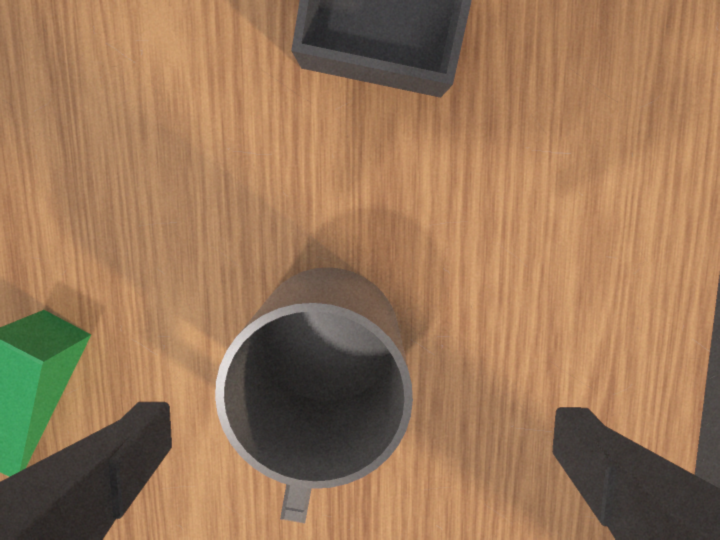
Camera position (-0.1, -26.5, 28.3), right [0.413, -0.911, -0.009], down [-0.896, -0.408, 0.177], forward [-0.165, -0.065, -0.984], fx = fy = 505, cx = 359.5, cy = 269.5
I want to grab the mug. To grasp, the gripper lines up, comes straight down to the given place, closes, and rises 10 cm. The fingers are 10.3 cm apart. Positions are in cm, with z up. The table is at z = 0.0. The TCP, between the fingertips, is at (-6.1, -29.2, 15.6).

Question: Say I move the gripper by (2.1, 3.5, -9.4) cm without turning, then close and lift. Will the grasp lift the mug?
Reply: No

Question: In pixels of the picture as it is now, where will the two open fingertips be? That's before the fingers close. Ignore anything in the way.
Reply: (194, 252) and (427, 255)

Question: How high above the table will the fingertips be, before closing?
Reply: 6.2 cm

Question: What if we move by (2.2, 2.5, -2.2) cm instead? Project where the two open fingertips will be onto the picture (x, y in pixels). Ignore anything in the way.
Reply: (146, 298) and (487, 302)

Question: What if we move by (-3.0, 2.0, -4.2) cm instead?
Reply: (134, 417) and (420, 421)
